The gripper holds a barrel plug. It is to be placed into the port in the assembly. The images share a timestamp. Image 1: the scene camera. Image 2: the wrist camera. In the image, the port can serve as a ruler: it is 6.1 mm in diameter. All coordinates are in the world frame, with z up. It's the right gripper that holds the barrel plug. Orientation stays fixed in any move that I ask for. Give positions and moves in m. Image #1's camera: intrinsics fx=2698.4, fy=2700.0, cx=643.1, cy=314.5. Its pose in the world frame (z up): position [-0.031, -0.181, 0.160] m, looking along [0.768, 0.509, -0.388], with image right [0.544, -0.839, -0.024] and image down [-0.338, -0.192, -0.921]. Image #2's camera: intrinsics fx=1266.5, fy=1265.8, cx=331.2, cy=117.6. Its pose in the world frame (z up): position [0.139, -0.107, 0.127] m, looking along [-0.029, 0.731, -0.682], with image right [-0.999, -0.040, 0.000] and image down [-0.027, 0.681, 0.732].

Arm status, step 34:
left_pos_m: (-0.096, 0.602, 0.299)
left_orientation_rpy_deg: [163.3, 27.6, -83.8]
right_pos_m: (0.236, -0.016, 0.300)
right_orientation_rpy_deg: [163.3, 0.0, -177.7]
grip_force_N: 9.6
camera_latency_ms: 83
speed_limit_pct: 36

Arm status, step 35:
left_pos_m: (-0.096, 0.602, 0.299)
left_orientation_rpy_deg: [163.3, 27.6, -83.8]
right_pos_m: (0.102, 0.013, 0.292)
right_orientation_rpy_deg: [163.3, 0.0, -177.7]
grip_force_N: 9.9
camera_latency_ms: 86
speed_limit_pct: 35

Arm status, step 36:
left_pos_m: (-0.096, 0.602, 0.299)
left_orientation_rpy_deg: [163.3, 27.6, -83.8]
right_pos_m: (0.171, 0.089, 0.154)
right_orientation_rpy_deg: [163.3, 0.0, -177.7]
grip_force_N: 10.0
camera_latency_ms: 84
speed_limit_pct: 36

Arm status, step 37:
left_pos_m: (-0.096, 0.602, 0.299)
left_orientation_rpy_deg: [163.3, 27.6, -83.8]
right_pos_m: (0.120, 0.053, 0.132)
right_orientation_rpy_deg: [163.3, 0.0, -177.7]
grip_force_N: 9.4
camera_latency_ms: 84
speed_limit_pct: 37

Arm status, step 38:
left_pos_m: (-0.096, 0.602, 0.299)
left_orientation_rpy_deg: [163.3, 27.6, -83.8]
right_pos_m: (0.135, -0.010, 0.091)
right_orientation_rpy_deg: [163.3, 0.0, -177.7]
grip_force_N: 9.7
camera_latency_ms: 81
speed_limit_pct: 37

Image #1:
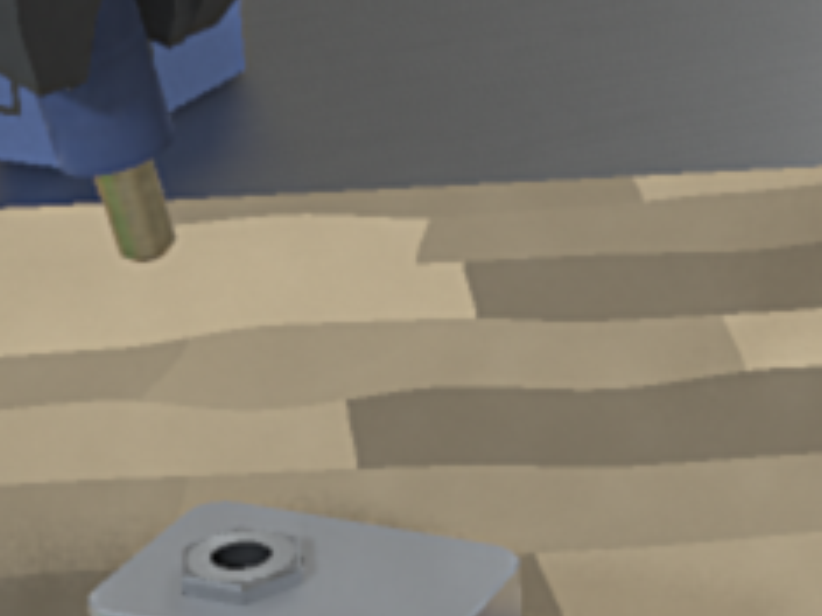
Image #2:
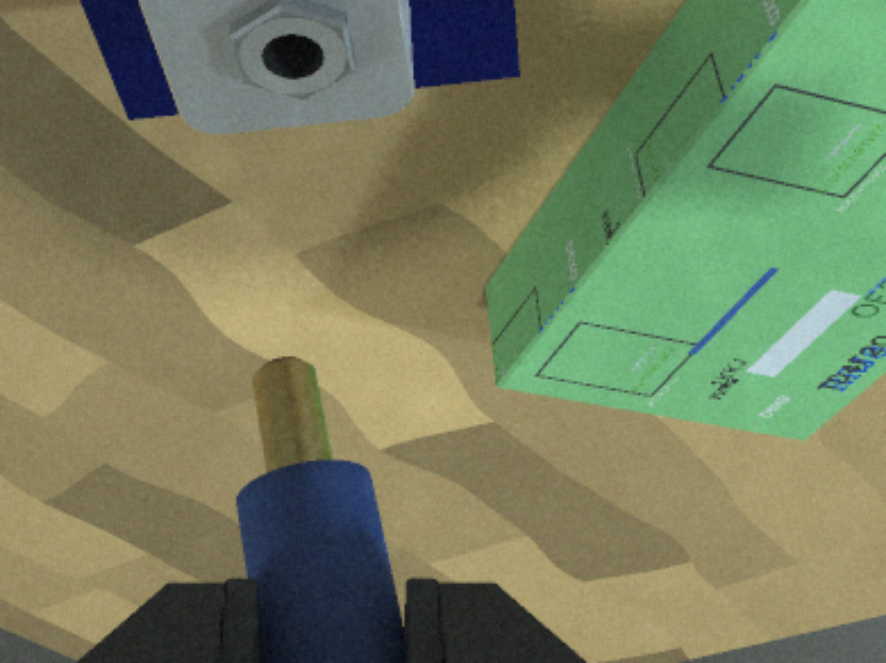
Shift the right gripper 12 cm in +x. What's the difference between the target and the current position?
(0.120, 0.000, 0.000)
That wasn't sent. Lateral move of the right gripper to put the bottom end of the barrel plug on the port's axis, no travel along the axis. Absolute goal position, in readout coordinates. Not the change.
(0.135, -0.018, 0.091)
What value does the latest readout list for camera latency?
81 ms
